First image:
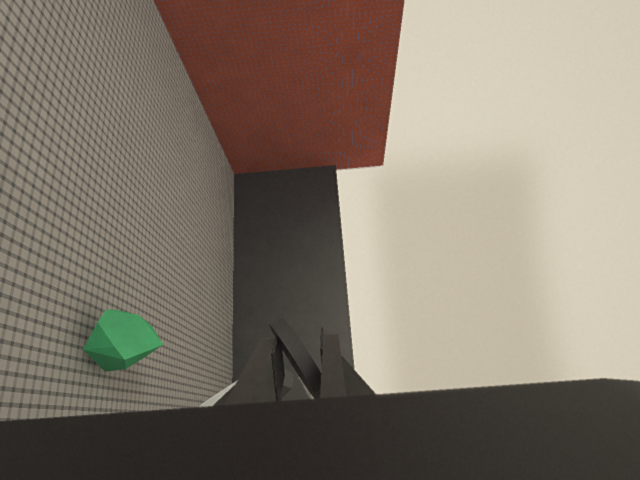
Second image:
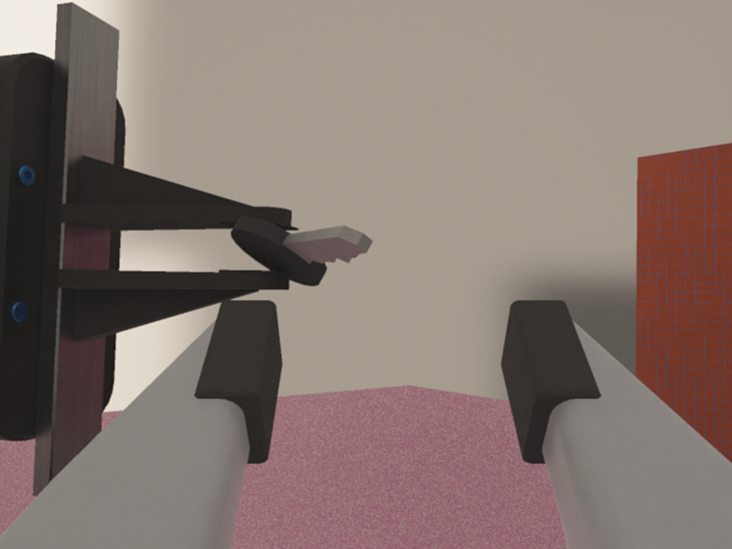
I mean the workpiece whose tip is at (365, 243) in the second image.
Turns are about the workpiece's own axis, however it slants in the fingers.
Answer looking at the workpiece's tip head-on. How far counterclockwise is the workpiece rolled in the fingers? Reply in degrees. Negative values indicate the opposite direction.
-31
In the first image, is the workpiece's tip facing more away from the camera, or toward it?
Away
